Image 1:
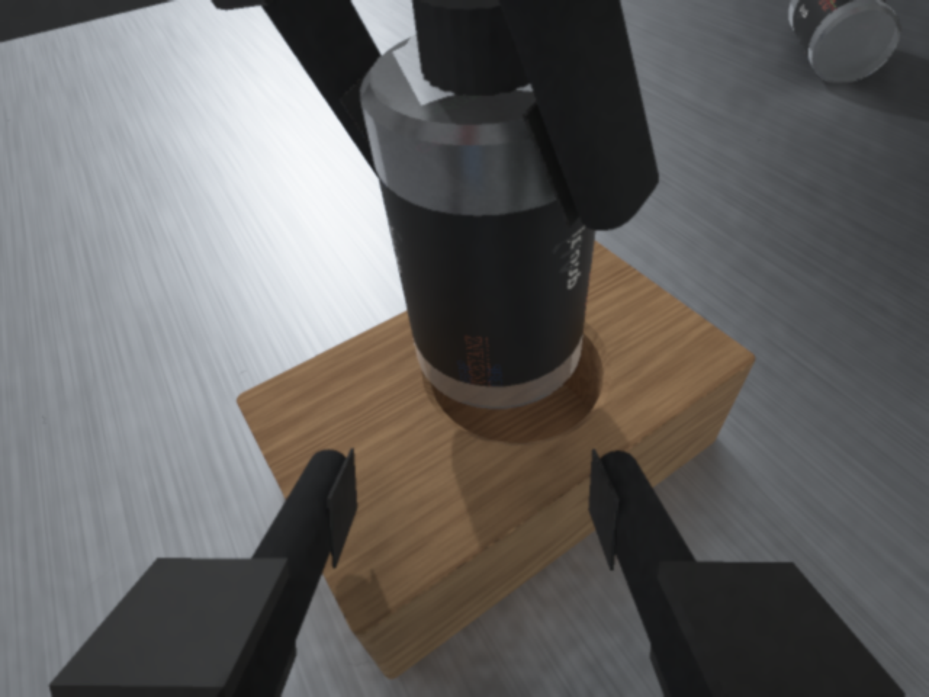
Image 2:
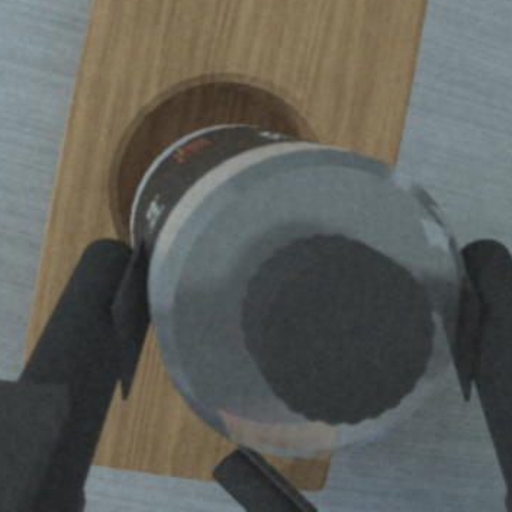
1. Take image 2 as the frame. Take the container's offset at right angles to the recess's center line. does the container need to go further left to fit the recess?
no
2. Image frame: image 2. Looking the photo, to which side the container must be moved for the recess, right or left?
Right
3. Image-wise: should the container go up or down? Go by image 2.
Up
